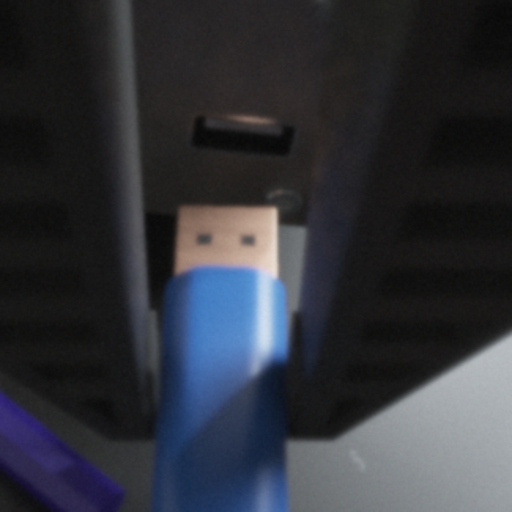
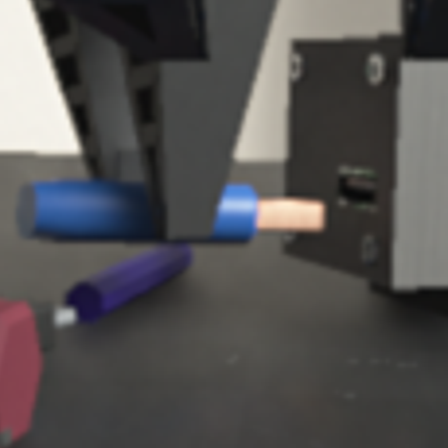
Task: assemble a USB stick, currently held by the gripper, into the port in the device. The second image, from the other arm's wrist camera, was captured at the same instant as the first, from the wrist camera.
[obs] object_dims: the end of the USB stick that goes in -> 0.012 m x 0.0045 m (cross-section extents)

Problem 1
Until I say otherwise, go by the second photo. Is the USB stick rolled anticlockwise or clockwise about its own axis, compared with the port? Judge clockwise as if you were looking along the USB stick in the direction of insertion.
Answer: anticlockwise

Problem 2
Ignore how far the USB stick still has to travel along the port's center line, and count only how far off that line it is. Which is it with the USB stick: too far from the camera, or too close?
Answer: Too far from the camera, 1.8 mm.

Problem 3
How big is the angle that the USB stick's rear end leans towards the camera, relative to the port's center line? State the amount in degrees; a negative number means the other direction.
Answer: -1
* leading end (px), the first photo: (226, 218)
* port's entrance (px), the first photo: (242, 136)
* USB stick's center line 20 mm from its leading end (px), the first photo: (223, 346)
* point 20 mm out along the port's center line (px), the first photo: (244, 260)
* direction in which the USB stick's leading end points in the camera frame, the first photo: [0.03, -0.85, 0.52]
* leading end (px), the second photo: (305, 217)
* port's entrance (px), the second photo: (357, 188)
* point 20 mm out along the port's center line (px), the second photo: (253, 189)
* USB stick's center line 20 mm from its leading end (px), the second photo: (197, 214)
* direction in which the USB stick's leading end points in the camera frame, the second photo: [0.90, 0.07, 0.43]
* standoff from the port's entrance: 9.3 mm
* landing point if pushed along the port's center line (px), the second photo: (352, 216)
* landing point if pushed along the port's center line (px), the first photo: (226, 164)

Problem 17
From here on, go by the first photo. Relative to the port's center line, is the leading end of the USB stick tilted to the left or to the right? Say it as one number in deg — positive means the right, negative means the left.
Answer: 1

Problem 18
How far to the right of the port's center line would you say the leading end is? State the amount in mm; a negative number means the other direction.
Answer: -2.1

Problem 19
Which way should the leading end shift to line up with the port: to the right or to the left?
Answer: right
